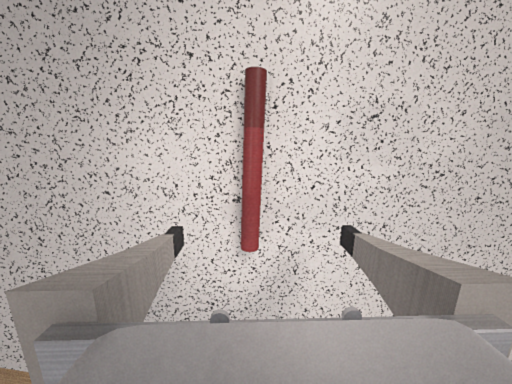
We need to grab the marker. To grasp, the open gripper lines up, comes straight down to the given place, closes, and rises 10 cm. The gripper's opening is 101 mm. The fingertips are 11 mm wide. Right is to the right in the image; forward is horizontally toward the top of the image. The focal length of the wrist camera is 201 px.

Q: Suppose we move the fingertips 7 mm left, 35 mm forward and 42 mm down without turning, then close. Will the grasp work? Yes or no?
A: Yes

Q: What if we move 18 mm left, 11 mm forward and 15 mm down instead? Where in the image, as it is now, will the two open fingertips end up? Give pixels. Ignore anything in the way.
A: [163, 212] and [307, 211]

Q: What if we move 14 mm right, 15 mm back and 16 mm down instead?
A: [211, 245] and [347, 244]

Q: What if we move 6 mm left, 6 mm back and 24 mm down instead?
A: [186, 230] and [317, 229]

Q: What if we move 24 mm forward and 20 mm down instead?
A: [190, 191] and [330, 191]

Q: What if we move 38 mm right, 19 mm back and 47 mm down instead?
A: [244, 231] and [355, 231]

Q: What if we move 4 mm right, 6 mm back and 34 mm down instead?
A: [202, 224] and [325, 224]

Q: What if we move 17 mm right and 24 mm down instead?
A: [216, 221] and [348, 221]
